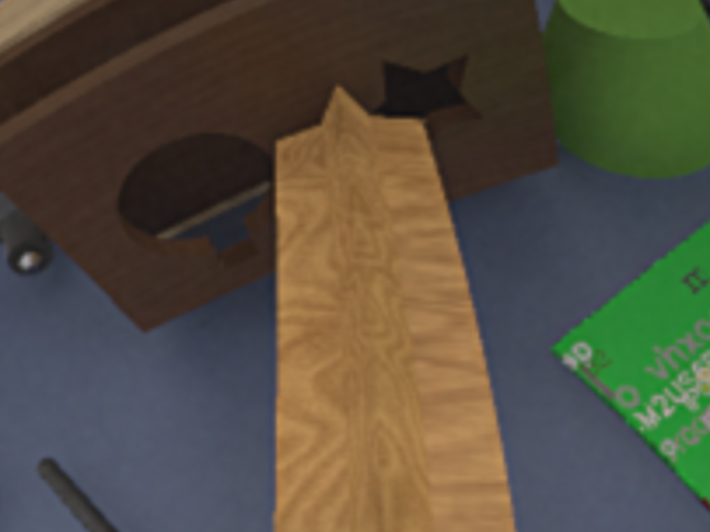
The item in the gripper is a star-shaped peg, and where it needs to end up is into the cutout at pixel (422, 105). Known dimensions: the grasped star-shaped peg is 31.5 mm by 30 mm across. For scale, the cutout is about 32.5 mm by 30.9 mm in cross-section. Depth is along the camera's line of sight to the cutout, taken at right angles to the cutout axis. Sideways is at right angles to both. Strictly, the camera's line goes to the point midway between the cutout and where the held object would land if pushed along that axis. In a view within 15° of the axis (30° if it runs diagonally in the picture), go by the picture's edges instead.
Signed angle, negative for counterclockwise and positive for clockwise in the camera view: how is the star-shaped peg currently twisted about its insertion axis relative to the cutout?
25.7°
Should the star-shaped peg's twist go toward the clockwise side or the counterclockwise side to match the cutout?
counterclockwise
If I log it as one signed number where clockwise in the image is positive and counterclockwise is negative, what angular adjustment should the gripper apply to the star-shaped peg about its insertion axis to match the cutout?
-25.7°
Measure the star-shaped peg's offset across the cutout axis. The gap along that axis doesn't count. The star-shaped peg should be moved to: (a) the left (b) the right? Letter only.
b
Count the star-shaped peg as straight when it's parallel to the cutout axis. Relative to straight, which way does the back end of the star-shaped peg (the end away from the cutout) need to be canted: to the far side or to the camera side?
Far side
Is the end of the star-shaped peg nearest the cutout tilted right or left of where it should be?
right
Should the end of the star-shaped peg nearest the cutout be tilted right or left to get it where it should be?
left
